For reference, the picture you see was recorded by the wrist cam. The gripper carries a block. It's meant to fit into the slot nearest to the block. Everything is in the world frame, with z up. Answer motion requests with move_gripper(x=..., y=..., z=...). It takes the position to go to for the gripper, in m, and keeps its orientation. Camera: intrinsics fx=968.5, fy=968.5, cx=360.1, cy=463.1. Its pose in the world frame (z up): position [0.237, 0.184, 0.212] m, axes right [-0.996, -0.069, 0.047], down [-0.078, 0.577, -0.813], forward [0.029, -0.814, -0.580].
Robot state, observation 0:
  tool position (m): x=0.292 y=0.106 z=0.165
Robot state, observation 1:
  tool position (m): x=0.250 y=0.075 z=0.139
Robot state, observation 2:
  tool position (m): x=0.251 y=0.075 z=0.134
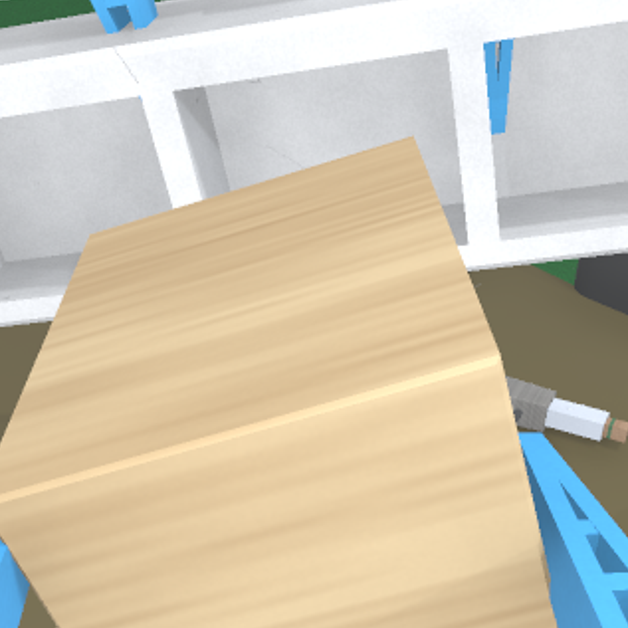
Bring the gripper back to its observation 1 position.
move_gripper(x=0.250, y=0.075, z=0.139)
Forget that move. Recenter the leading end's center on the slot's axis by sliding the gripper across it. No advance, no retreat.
move_gripper(x=0.250, y=0.075, z=0.136)
